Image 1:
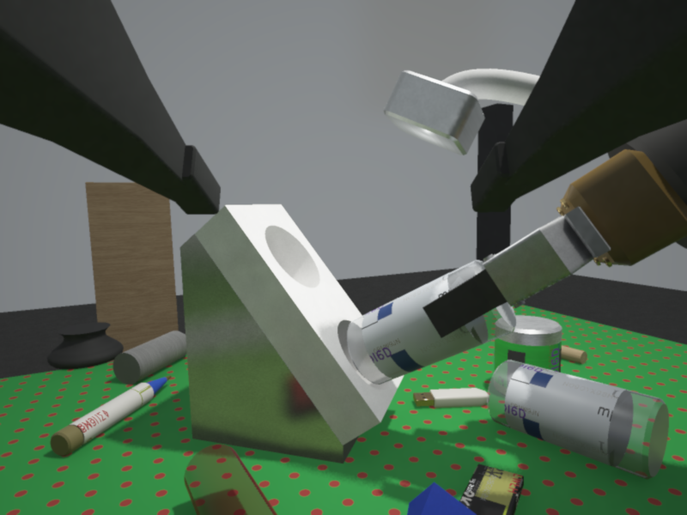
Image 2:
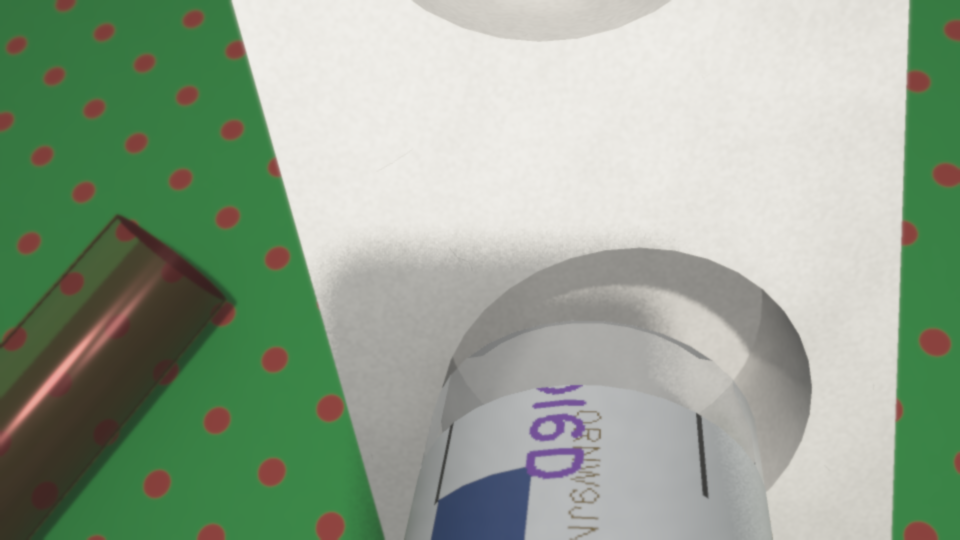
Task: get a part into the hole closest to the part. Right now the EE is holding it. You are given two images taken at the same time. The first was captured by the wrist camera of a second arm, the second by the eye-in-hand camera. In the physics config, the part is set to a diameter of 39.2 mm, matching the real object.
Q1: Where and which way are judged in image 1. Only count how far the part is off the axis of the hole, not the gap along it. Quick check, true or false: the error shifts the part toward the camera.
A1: True
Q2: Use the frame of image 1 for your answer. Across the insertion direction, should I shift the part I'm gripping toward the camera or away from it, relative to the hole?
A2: I should shift it away from the camera.
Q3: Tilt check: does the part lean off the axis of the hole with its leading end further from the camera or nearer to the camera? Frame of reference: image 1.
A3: Further
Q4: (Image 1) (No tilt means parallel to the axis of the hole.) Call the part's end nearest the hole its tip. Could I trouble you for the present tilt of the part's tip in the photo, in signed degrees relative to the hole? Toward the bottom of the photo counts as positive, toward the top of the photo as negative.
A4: -9°
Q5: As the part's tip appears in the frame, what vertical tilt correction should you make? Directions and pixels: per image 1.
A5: Tip tilted down
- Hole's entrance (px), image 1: (364, 353)
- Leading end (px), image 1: (366, 352)
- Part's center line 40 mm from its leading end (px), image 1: (425, 325)
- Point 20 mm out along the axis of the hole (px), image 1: (390, 335)
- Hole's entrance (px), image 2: (625, 413)
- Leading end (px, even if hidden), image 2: (591, 433)
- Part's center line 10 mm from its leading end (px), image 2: (588, 496)
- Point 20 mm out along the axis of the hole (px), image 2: (650, 523)
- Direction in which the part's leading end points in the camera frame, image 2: [0.12, -0.59, 0.80]
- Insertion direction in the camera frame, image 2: [0.00, -0.46, 0.89]
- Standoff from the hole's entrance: 3.7 mm
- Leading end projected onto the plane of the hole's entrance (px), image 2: (588, 415)
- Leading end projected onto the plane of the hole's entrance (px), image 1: (361, 355)
